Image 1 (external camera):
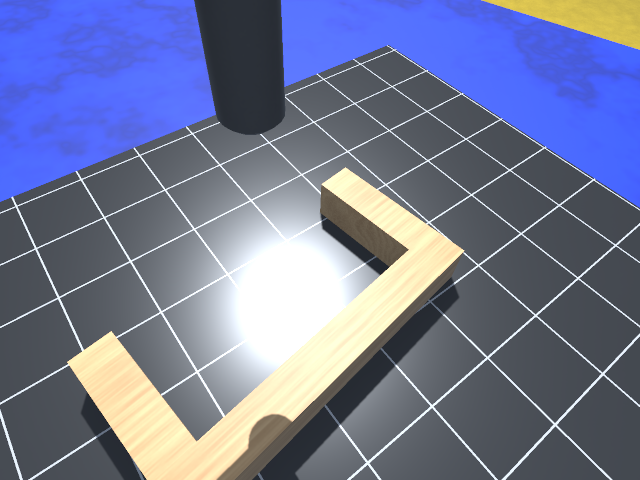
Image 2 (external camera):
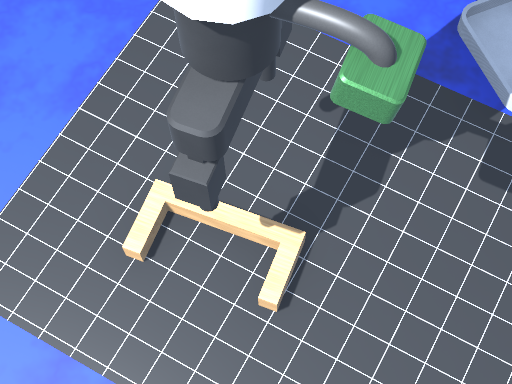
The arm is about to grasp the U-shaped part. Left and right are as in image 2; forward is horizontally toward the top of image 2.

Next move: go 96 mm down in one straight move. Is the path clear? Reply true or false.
false
